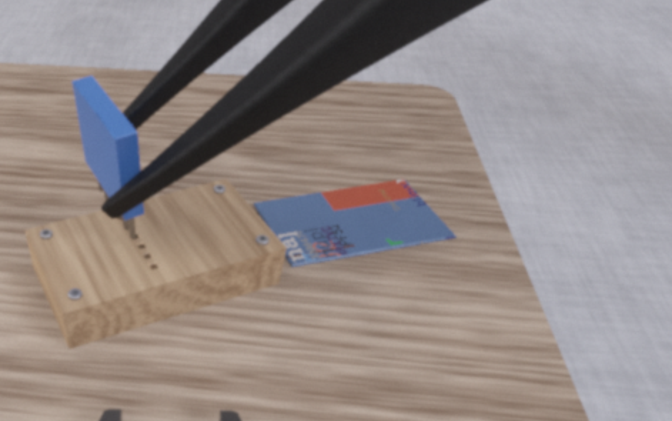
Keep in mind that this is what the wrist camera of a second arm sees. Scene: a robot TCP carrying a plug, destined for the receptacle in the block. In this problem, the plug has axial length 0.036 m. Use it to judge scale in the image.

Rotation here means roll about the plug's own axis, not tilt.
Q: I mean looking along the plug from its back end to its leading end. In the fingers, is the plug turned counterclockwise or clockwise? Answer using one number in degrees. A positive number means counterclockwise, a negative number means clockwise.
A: 19.0

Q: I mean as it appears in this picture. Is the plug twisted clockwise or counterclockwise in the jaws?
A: counterclockwise

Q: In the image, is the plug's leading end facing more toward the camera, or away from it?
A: away

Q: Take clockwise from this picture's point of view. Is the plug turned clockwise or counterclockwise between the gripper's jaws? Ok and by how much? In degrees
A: counterclockwise, 19.0°
